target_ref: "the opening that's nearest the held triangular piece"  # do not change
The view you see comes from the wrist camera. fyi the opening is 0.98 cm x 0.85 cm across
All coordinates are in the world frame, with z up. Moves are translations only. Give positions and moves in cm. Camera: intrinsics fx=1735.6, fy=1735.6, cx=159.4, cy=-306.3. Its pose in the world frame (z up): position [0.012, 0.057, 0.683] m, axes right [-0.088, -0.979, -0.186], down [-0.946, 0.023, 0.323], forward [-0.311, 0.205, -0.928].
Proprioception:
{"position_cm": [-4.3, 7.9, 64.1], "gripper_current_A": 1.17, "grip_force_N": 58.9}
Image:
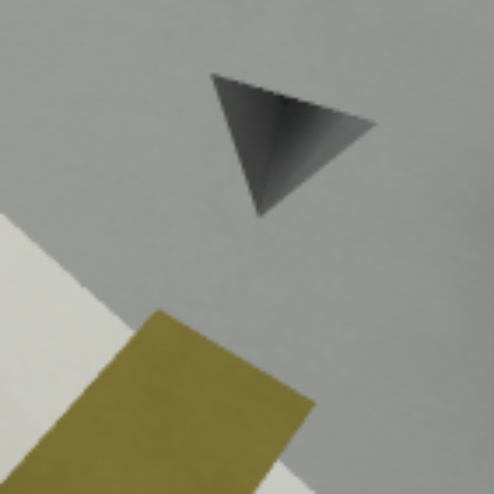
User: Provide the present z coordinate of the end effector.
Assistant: 64.1 cm

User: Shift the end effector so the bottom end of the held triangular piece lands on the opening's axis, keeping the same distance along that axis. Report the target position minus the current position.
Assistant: [0.0, 0.0, 0.0]

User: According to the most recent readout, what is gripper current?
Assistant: 1.17 A
